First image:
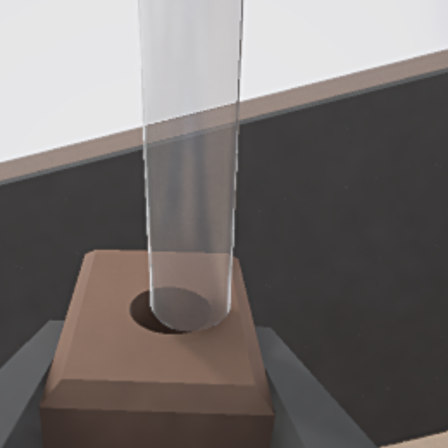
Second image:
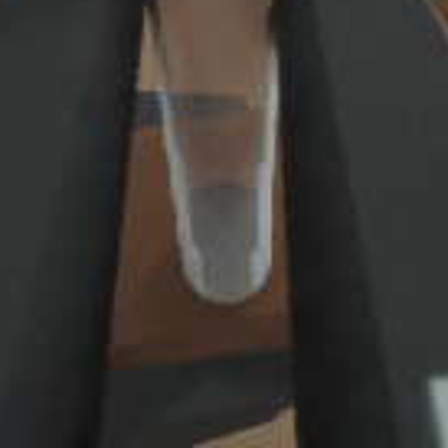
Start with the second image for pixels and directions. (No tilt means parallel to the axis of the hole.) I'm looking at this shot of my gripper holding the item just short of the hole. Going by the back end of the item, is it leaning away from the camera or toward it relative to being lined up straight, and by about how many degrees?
Away from the camera, 2°
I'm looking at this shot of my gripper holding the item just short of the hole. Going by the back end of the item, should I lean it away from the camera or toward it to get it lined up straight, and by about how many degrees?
Toward the camera, 2°
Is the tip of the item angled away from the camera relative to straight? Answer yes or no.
no
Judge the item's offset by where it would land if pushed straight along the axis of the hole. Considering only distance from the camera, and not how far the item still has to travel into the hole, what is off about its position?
It is too close to the camera
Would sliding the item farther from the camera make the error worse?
No
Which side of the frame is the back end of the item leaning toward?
Left
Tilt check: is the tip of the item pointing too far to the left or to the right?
right
